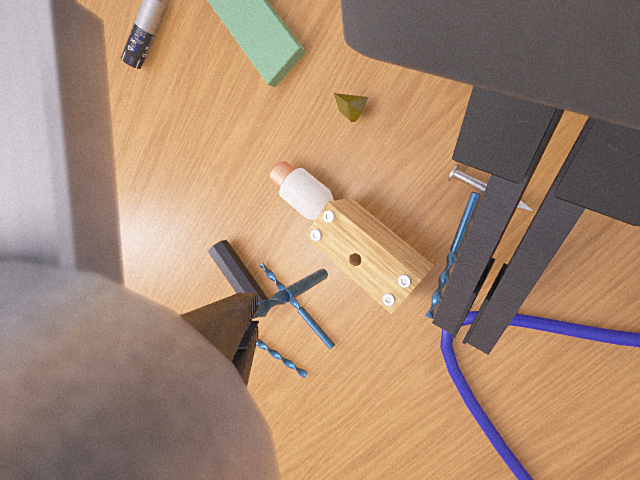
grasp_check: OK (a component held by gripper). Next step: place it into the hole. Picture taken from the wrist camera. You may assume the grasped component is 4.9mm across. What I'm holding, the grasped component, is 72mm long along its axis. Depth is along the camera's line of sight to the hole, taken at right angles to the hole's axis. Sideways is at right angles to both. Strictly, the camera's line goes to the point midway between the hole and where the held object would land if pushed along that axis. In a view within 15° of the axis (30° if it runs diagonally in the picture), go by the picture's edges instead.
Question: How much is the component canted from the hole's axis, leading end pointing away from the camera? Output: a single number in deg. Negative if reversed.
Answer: 2
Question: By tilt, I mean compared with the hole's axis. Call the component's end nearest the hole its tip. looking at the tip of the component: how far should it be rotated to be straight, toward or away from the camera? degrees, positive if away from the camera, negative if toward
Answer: -2°
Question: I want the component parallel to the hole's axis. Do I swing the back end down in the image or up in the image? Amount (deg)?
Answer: 1 deg up
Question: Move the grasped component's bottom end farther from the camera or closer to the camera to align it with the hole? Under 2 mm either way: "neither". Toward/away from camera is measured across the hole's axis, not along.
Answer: neither
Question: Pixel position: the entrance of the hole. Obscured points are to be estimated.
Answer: (355, 259)
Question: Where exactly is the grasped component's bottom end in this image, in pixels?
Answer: (323, 273)
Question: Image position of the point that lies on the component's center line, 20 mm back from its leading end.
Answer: (301, 286)
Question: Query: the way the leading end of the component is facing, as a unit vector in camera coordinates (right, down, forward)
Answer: [0.40, -0.13, 0.91]
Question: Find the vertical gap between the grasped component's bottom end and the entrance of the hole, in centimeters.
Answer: 3.8
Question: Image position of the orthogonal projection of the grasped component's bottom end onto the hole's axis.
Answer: (322, 277)
